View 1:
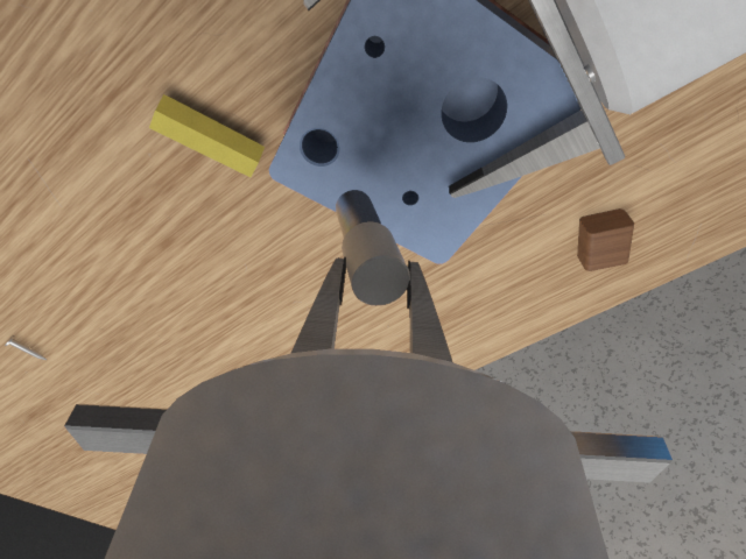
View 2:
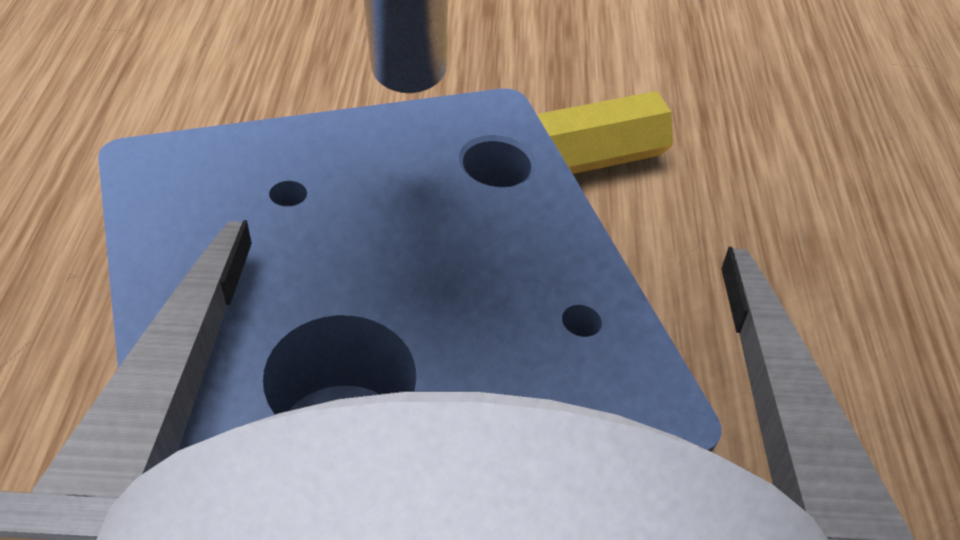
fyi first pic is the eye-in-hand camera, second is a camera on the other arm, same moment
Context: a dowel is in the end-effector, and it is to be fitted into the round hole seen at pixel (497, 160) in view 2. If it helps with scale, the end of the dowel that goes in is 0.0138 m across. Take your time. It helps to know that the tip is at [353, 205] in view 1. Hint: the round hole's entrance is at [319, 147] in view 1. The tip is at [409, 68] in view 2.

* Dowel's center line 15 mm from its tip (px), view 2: [406, 8]
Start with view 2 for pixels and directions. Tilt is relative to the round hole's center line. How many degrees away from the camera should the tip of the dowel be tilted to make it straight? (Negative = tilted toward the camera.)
-13.9°
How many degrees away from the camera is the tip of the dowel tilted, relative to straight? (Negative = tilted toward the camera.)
13.9°
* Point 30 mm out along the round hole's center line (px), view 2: [517, 34]
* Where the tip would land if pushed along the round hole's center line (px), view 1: [357, 177]
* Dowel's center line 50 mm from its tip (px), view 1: [379, 275]
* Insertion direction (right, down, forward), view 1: [0.04, -0.63, 0.77]
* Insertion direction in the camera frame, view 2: [-0.11, 0.66, 0.75]
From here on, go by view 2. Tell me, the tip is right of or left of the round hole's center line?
Left
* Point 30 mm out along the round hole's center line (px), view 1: [308, 183]
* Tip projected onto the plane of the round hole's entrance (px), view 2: [404, 163]
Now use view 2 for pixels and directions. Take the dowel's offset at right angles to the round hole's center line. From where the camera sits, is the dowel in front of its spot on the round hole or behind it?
in front
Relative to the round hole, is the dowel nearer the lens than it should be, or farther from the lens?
Nearer
